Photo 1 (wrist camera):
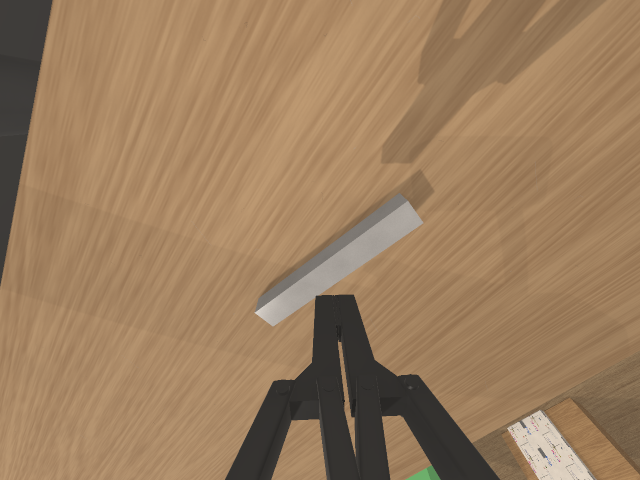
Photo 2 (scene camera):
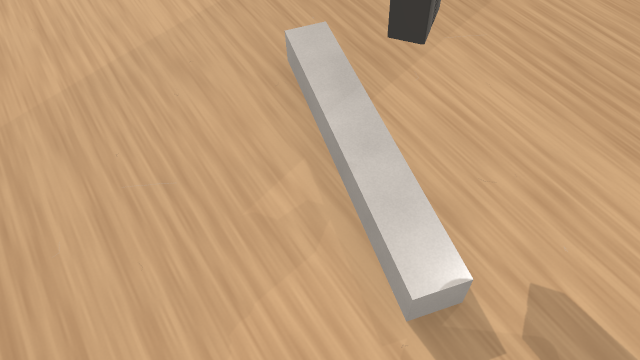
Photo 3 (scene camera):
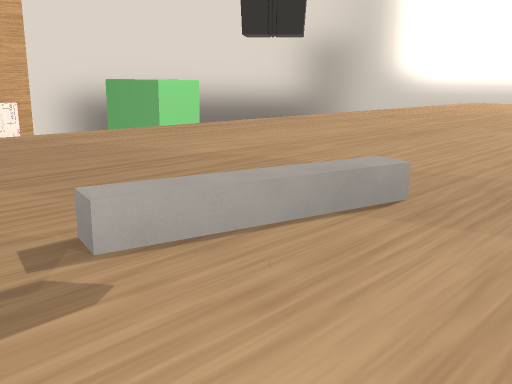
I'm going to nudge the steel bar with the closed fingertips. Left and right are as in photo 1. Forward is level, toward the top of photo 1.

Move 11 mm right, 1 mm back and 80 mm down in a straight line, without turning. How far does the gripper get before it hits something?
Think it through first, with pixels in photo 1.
Path of the gripper's tip: [334, 303] to [339, 235]
Height above the table: 66 mm to -14 mm
After 49 mm, a finger hits the steel bar at [338, 251].
Answer: About 49 mm
